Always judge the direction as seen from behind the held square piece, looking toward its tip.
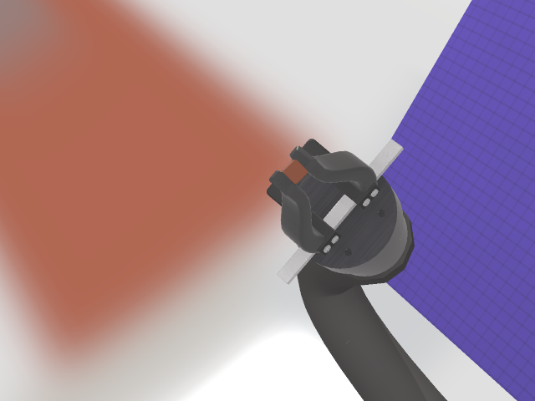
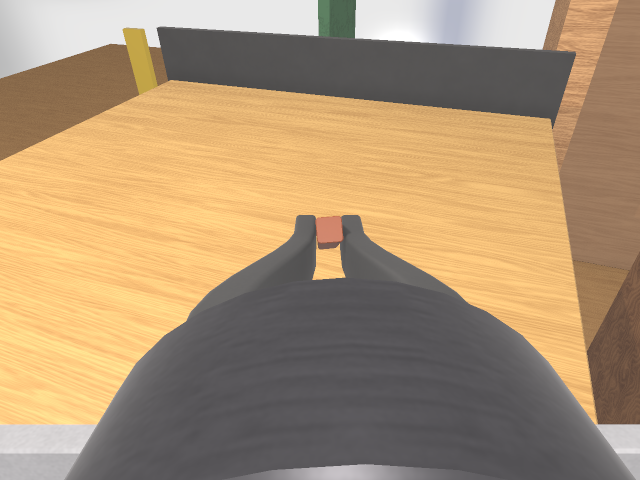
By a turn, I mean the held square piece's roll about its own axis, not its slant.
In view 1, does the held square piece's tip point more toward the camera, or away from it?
Toward
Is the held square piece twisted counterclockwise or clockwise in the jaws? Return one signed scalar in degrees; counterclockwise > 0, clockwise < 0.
+5
